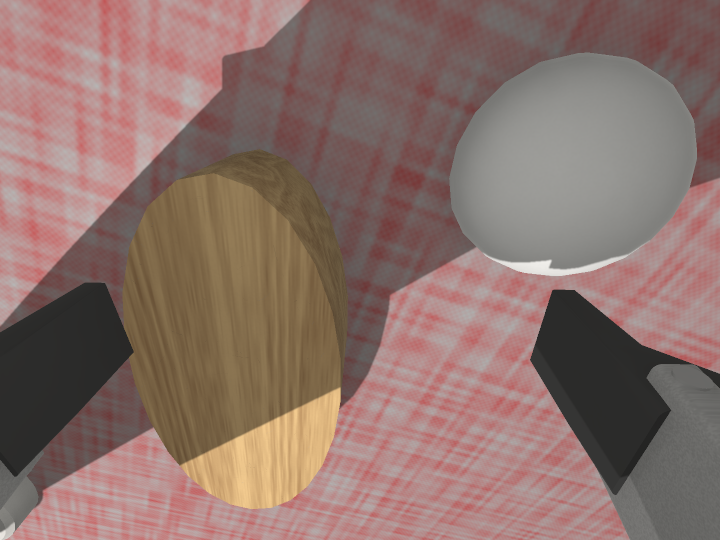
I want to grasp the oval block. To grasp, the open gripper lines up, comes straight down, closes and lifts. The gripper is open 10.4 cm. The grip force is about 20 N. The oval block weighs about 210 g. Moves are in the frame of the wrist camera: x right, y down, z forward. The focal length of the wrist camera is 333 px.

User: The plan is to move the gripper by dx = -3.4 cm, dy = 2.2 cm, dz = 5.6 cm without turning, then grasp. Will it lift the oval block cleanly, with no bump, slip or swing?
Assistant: Yes.
